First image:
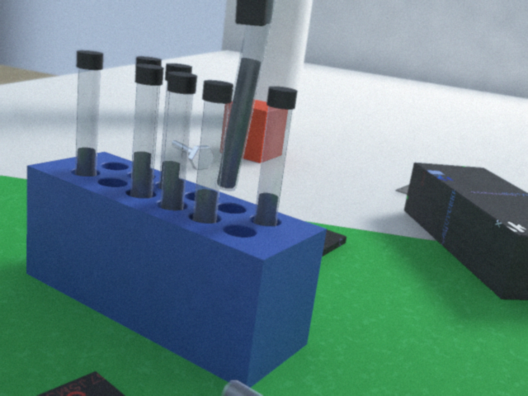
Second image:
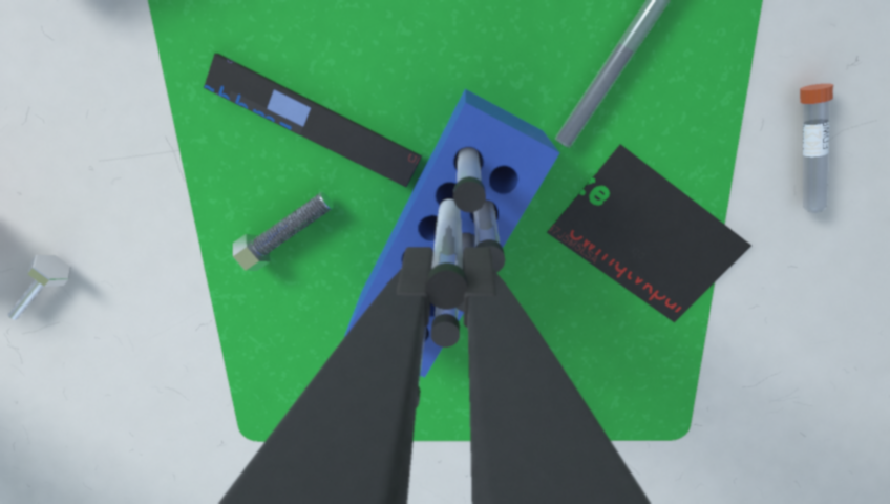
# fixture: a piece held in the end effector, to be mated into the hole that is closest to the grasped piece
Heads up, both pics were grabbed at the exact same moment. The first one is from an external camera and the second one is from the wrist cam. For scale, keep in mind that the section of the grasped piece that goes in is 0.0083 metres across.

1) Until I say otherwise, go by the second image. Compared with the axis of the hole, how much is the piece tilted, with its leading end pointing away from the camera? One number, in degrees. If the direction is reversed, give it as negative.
+5

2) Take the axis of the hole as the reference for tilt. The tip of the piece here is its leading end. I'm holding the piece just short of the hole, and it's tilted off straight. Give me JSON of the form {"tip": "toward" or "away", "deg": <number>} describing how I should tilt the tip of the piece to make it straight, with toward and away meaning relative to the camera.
{"tip": "toward", "deg": 5}

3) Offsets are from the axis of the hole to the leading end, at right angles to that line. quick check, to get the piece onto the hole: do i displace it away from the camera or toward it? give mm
toward the camera, 3.0 mm

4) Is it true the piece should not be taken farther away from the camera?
Yes

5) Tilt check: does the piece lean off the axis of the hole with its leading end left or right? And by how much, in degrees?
0°

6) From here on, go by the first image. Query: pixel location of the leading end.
[225, 187]

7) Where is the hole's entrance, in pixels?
[231, 207]

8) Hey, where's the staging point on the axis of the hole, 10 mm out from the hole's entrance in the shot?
[234, 182]

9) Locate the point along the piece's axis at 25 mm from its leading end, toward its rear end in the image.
[238, 122]

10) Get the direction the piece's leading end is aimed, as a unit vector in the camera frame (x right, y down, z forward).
[-0.21, 0.92, 0.34]

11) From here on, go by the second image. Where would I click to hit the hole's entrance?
[449, 196]

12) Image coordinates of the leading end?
[449, 209]

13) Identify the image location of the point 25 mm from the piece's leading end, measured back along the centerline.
[449, 225]

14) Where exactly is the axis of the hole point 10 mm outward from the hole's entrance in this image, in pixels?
[449, 203]

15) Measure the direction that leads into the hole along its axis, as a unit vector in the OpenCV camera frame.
[0.03, -0.38, 0.93]

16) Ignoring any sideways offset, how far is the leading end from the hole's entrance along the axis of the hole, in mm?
7.7 mm

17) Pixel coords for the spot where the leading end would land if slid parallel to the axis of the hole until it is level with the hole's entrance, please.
[450, 203]

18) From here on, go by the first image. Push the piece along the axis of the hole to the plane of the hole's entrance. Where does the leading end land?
[223, 206]
